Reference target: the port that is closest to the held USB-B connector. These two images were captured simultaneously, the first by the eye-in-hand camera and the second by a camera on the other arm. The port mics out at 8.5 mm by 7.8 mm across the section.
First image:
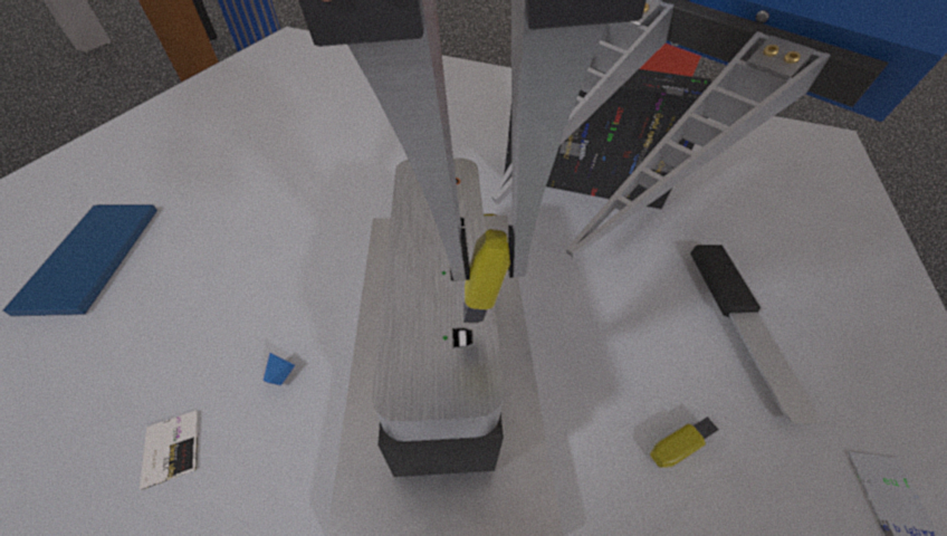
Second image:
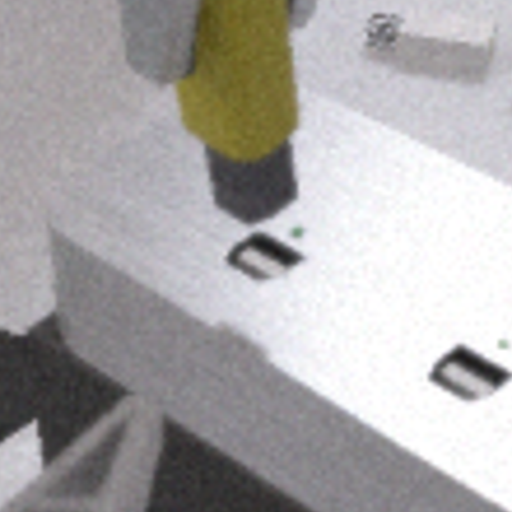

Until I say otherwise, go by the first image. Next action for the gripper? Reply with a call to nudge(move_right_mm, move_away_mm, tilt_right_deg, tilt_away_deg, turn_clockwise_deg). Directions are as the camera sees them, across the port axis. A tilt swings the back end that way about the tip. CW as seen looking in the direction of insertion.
nudge(-3.6, -2.6, -8, 0, -3)
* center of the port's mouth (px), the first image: [462, 337]
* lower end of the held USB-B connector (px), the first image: [473, 314]
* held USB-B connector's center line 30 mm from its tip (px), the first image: [490, 260]
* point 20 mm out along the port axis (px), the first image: [463, 307]
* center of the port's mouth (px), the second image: [261, 257]
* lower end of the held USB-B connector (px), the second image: [253, 201]
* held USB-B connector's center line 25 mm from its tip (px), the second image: [227, 33]
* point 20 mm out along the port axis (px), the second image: [260, 124]
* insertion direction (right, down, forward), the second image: [0.00, 0.75, 0.66]
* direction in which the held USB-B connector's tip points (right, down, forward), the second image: [0.10, 0.68, 0.73]
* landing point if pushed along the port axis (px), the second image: [254, 280]
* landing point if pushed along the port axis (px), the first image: [472, 331]
